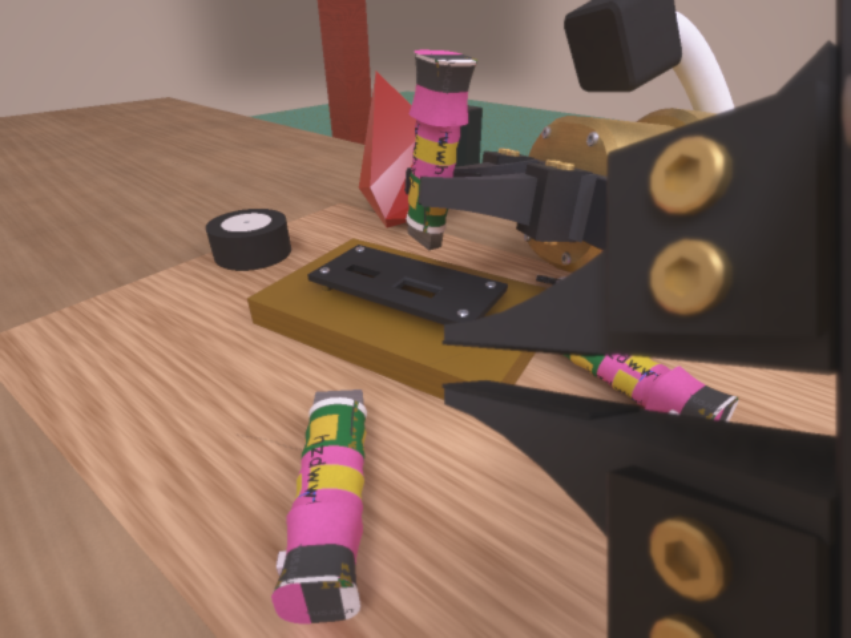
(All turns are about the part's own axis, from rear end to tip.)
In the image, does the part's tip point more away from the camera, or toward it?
away

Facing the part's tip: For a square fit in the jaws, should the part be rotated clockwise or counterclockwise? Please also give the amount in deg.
21° counterclockwise

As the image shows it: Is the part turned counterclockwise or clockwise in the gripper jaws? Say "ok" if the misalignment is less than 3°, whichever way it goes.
counterclockwise

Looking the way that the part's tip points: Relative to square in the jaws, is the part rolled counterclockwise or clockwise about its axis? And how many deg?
21° counterclockwise

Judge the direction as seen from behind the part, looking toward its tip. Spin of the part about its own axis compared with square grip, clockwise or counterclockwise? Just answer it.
counterclockwise
